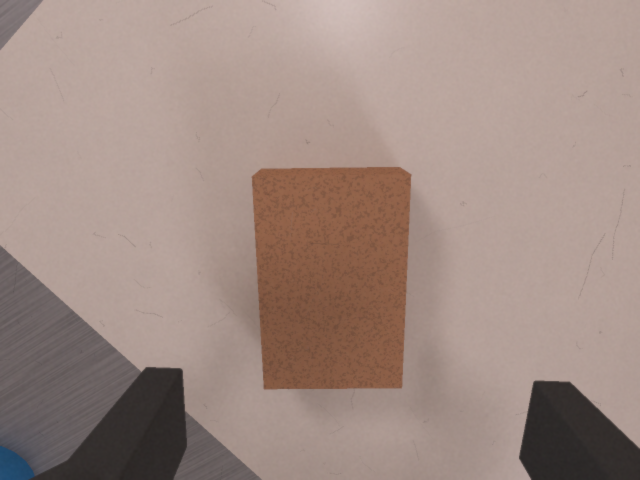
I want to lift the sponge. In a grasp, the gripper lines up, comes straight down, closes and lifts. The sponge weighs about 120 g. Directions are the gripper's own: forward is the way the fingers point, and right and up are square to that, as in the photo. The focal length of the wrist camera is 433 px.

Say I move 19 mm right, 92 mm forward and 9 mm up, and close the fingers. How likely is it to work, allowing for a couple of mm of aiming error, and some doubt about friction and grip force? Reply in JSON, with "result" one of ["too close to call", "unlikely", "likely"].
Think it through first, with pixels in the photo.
Open fingertips: [292, 255] and [477, 262]
Their height above the table: 12 mm
Way in: a finger hits the sponge at [269, 290].
Answer: {"result": "unlikely"}
